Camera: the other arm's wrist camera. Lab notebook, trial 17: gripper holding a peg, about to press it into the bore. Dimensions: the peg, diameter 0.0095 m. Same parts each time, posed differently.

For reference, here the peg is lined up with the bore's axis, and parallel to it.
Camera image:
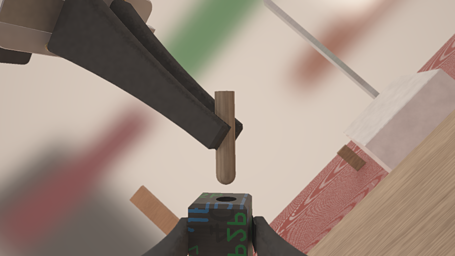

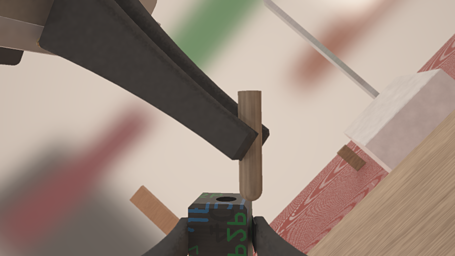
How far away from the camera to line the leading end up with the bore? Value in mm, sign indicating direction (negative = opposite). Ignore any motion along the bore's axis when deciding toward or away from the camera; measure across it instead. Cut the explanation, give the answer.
24.7
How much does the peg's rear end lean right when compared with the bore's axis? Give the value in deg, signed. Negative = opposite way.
0
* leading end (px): [250, 200]
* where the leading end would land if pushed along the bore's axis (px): [251, 213]

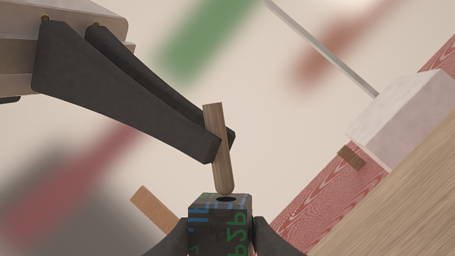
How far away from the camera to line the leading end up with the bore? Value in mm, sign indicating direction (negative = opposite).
0.0
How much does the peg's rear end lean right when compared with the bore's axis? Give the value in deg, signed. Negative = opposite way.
-8
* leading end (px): [226, 195]
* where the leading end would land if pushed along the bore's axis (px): [226, 199]

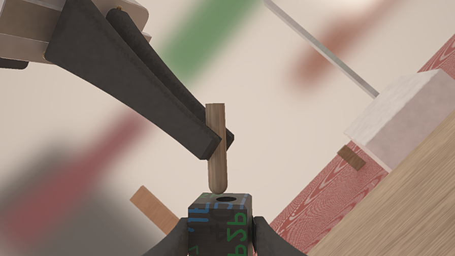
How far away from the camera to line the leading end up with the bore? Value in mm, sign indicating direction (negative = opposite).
-3.7
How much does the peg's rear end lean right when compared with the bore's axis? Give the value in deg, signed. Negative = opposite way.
-1
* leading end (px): [218, 194]
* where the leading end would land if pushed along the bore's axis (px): [218, 197]

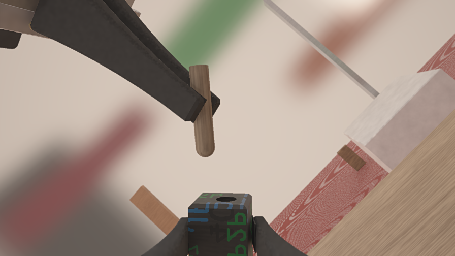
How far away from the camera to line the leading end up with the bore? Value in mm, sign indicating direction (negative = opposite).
-4.8
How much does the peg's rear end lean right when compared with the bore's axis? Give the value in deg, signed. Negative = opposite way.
-4
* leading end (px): [206, 157]
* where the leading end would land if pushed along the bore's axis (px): [206, 197]

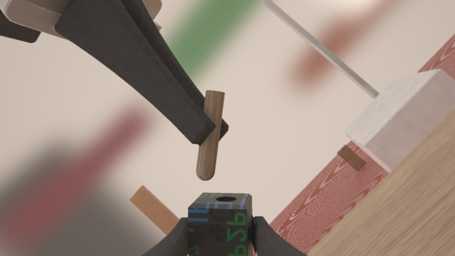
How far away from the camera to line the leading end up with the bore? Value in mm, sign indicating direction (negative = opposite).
-6.1
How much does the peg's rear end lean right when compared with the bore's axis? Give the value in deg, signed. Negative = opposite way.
8
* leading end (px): [204, 180]
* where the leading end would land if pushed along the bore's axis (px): [204, 196]

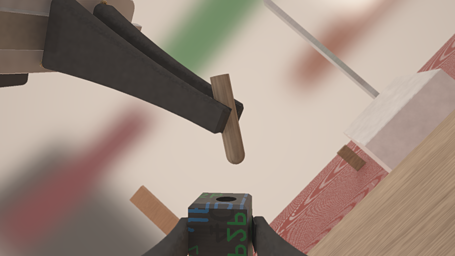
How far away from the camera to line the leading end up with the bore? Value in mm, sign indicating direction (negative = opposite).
-6.6
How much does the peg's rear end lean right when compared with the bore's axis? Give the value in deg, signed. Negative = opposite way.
-11
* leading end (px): [237, 163]
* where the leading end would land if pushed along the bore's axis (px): [237, 195]

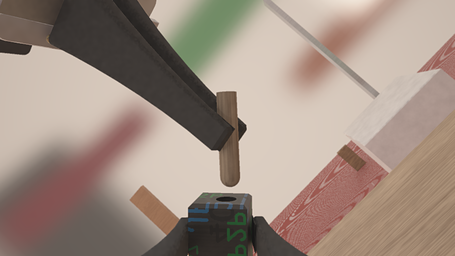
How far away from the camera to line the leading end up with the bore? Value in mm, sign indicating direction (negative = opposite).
3.4
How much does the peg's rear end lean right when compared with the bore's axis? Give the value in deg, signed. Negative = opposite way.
-2
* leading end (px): [230, 186]
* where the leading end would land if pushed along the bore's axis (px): [230, 200]
